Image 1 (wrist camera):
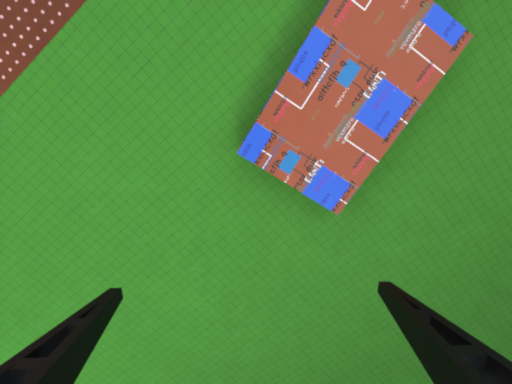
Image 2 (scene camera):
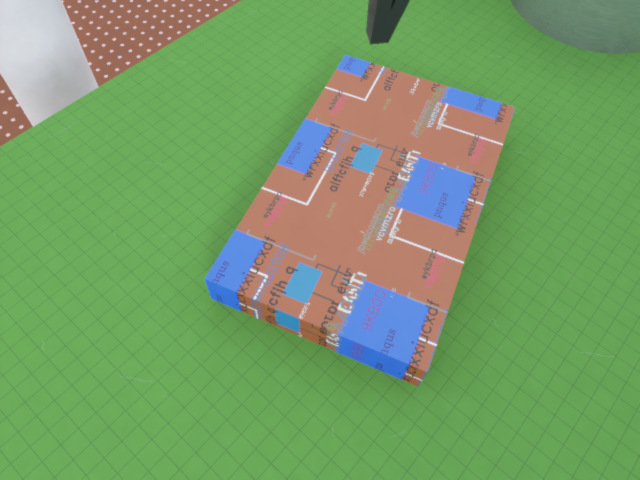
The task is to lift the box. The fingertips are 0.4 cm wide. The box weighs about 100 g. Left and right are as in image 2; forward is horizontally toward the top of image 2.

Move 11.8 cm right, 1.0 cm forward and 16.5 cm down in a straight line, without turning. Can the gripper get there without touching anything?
No.
